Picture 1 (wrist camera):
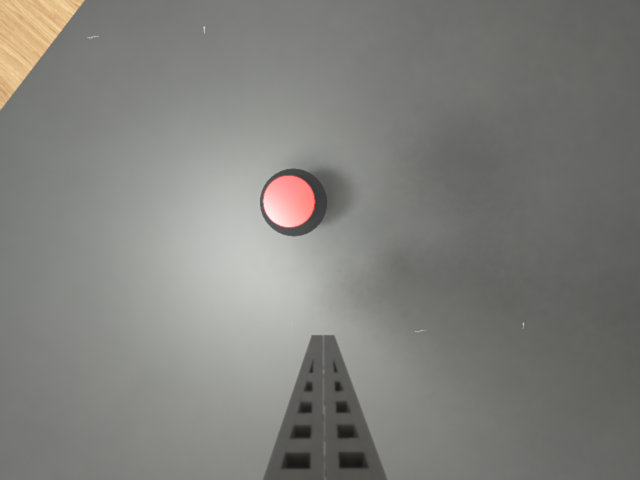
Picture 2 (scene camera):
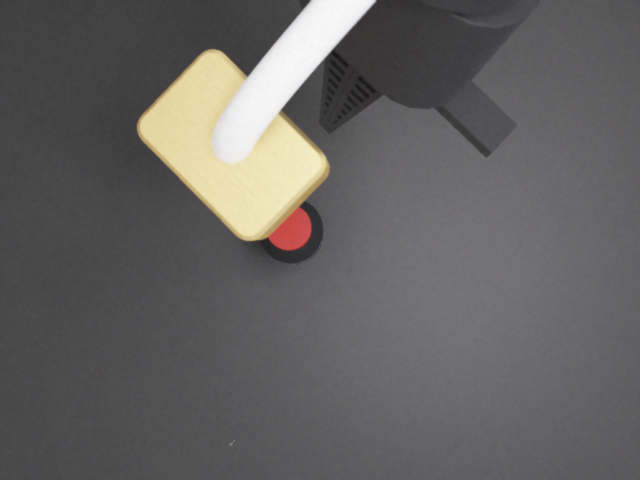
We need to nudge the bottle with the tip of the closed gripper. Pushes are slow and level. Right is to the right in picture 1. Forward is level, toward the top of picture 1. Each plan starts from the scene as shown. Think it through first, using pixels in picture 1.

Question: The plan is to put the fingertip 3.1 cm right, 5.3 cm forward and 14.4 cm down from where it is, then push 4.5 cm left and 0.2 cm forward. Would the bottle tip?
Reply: Center of mass: [296, 203]
Path: [360, 207] to [305, 204]
The push is 1.1 cm up, and the edge of the base is 2.2 cm past the center of mass.
Tipping takes table friction over about 2.0, and most tables have less.
Answer: No.

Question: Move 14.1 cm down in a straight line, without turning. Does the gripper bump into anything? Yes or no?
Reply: Path of the gripper's tip: [323, 349] to [322, 271]
Height above the table: 15.5 cm to 1.4 cm
Nothing is in the way.
Answer: No

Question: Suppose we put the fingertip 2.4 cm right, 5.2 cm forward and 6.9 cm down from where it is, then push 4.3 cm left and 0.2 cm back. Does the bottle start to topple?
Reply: Center of mass: [296, 203]
Path: [364, 207] to [288, 210]
The push is 8.6 cm up, and the edge of the base is 2.2 cm past the center of mass.
Tipping takes table friction over about 0.3, and most tables have more.
Answer: Yes

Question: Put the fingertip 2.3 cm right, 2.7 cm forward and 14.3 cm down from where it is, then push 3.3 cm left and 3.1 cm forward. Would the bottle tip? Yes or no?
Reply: Center of mass: [296, 203]
Path: [350, 239] to [309, 201]
The push is 1.2 cm up, and the edge of the base is 2.2 cm past the center of mass.
Tipping takes table friction over about 1.8, and most tables have less.
Answer: No
